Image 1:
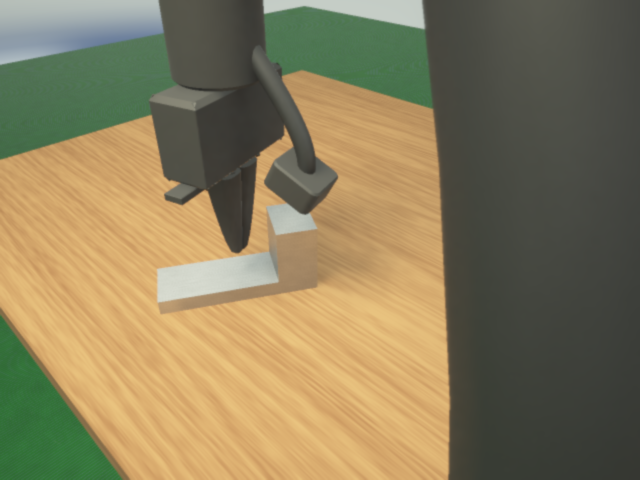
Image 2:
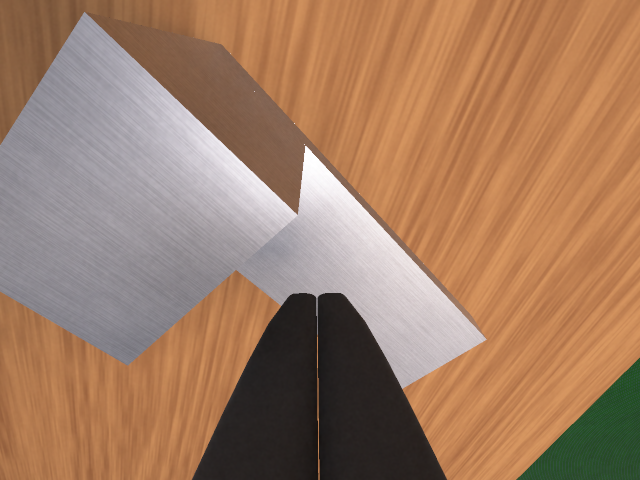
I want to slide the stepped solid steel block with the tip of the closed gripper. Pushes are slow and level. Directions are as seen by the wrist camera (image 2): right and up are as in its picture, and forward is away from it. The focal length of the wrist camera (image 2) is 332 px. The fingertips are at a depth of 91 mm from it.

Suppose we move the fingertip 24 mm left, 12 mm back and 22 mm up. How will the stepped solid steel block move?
It slides along with almost no turn.
